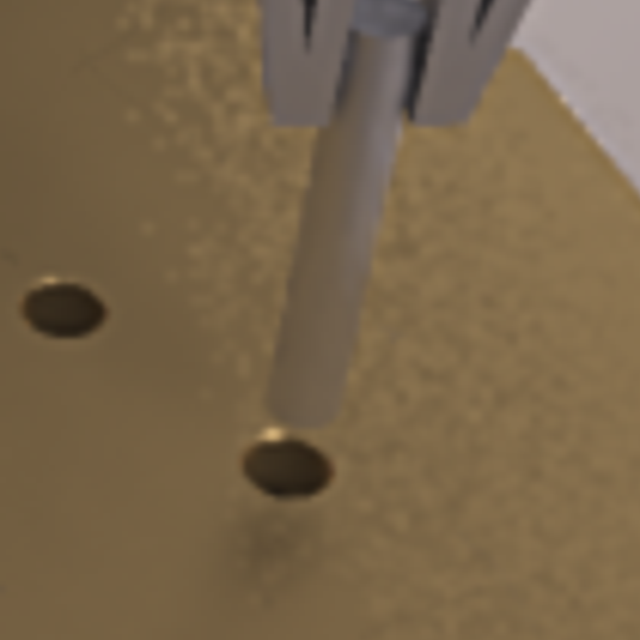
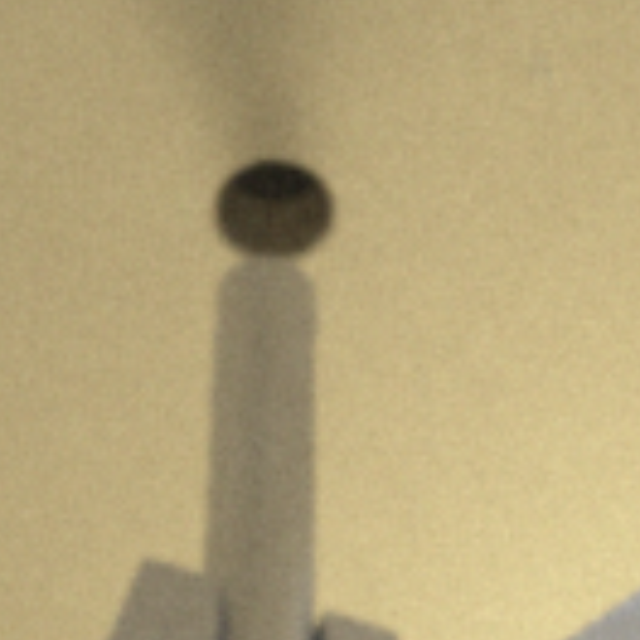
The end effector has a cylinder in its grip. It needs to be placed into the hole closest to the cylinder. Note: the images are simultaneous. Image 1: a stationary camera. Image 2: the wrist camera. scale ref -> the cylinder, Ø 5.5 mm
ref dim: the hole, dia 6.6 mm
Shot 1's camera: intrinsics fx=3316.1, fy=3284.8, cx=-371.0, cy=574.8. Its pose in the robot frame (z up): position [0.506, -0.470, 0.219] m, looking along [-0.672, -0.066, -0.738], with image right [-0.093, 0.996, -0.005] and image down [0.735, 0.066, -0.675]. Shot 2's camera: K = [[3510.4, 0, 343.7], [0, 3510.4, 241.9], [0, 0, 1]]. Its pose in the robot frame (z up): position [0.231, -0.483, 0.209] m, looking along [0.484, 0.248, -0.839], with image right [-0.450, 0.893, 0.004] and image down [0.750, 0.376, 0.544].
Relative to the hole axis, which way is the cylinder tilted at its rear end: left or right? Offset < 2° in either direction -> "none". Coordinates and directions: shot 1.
none

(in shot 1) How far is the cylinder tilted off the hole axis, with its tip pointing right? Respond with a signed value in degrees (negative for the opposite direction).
0

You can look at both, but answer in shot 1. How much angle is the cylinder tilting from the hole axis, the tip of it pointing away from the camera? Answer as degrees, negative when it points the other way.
0

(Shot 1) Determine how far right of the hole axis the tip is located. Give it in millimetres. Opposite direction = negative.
0.2

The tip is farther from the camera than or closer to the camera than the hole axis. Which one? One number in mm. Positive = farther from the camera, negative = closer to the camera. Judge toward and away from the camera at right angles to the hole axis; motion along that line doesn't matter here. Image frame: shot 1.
-0.8

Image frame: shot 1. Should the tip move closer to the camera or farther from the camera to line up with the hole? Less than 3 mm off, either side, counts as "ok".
ok

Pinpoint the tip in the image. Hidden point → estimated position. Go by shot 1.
(303, 402)

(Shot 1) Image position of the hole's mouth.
(287, 464)

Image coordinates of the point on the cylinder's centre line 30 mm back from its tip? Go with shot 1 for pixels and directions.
(368, 84)

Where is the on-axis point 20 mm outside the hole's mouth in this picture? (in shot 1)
(327, 268)

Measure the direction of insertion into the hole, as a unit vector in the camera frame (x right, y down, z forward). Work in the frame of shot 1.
[0.00, 0.68, 0.74]

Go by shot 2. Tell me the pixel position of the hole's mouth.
(274, 212)

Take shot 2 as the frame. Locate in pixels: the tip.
(266, 297)

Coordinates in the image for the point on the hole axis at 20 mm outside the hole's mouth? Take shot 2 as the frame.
(269, 418)

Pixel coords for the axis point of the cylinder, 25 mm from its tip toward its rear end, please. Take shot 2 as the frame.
(258, 580)

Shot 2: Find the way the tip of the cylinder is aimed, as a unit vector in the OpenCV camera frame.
[0.00, -0.54, 0.84]

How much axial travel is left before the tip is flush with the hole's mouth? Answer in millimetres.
7.5 mm

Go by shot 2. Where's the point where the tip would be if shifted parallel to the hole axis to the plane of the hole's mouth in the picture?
(268, 224)

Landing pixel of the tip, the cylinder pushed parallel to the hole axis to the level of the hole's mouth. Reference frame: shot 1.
(288, 473)
